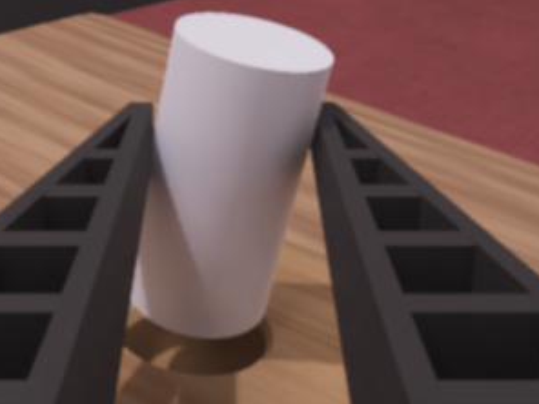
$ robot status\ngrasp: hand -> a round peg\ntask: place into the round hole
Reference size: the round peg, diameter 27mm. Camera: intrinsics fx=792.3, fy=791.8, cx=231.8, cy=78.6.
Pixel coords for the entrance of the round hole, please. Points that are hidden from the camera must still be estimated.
(191, 324)

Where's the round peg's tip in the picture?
(196, 290)

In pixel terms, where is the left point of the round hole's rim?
(115, 311)

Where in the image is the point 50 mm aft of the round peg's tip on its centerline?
(253, 43)

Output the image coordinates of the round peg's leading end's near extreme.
(187, 335)

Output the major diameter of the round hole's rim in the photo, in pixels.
155 px

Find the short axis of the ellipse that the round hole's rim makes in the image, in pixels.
83 px

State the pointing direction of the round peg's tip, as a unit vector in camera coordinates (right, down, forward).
[-0.21, 0.92, 0.34]

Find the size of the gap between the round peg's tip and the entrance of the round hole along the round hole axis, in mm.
5.3 mm

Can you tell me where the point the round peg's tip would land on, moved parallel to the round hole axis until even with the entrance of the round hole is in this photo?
(191, 315)

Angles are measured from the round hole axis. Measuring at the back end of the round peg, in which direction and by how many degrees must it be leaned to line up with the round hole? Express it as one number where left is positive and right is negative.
+3°

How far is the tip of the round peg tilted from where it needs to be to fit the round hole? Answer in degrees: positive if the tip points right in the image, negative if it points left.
-3°

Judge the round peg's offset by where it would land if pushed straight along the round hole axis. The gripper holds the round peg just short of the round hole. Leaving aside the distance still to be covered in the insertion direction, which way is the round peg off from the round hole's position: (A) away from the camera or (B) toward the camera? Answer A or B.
A

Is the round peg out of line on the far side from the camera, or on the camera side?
On the far side from the camera, 3.3 mm.

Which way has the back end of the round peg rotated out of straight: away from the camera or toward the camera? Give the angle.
Toward the camera, 6°

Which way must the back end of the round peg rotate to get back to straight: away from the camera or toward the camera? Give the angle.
Away from the camera, 6°
